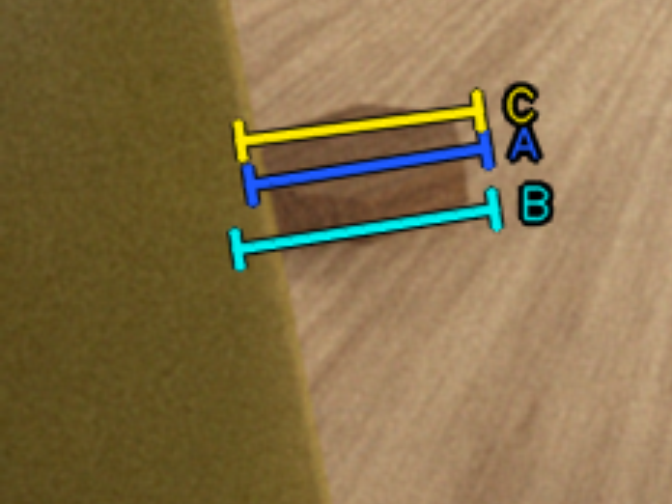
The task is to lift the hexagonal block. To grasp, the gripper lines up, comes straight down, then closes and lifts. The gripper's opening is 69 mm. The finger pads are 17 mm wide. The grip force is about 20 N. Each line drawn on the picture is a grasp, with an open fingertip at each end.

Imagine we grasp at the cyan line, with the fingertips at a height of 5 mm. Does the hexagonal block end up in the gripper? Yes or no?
No
